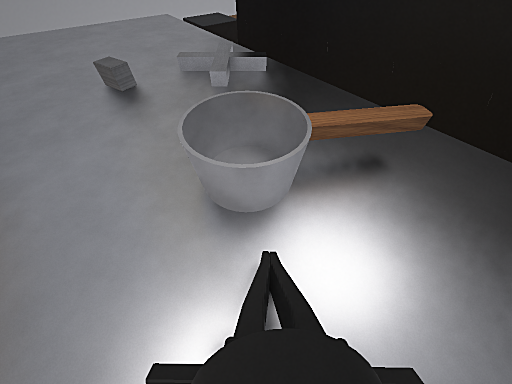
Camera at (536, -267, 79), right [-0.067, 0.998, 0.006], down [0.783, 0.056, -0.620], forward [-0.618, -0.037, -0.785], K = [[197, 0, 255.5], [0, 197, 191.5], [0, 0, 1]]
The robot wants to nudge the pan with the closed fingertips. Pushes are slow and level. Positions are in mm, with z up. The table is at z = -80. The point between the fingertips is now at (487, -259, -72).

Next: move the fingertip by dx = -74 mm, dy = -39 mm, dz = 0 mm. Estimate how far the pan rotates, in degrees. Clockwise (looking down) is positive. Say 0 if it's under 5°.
22

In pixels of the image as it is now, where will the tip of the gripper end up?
(231, 186)

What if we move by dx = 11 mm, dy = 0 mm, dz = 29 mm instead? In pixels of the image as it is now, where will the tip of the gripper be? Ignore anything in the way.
(271, 267)

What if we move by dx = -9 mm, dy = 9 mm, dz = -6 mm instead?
(280, 257)
